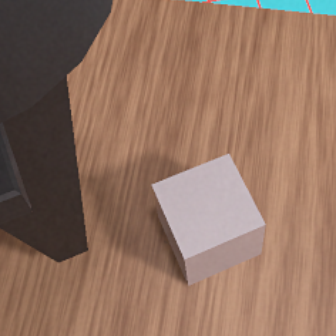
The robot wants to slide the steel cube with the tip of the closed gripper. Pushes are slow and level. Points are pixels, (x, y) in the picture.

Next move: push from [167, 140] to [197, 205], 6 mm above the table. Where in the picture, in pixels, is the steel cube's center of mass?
[208, 220]

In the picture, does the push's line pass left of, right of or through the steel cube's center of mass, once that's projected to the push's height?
Through it

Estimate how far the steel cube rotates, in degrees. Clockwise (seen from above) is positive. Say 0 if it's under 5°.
0
